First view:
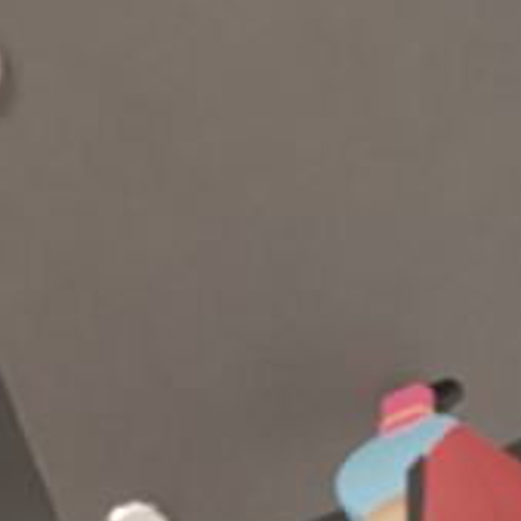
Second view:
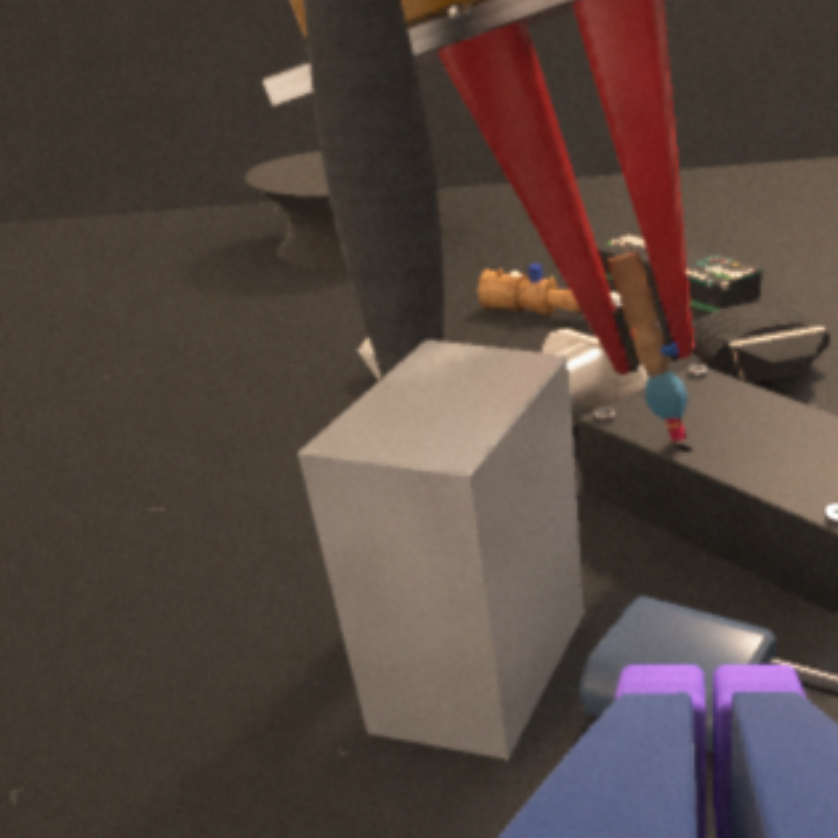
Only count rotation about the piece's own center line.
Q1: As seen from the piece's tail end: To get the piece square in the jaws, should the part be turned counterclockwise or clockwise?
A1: counterclockwise
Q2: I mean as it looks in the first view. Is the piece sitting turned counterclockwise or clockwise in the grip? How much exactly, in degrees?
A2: clockwise, 26.6 degrees
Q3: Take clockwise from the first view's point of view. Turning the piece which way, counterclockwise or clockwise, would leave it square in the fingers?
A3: counterclockwise
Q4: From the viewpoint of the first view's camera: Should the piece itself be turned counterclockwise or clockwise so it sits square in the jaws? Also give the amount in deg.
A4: counterclockwise, 26.6 degrees
